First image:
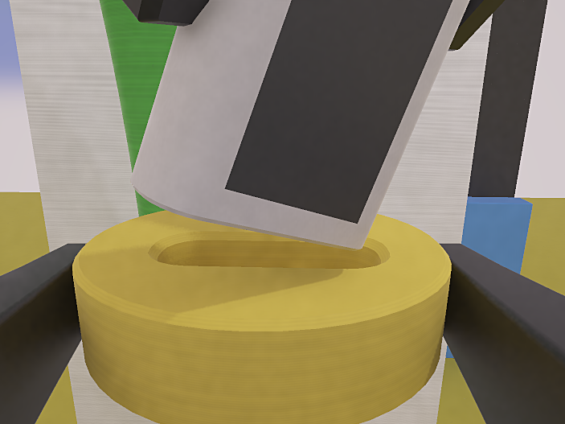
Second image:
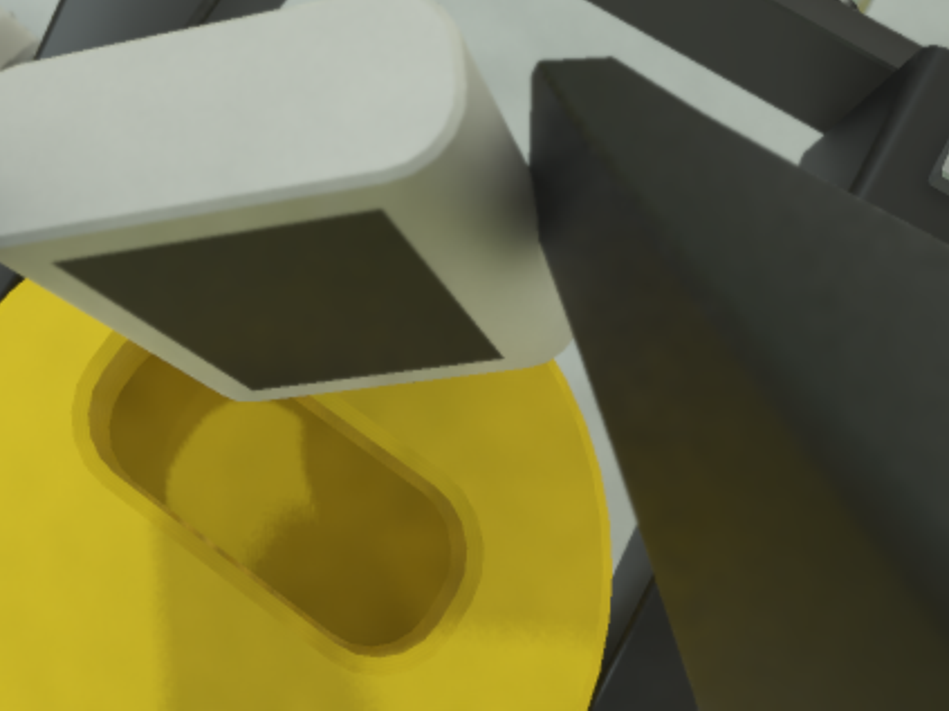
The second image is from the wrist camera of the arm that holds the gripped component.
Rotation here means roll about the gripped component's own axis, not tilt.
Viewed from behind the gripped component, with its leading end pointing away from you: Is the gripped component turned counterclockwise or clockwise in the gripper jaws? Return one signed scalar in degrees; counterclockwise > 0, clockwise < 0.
-1
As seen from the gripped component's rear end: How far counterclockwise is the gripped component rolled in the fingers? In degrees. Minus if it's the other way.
-1
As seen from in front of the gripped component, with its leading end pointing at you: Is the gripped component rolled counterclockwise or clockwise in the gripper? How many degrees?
Counterclockwise, 1 degree
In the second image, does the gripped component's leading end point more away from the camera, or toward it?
Away
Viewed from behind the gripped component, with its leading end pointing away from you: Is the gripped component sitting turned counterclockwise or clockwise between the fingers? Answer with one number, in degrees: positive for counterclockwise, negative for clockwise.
-1
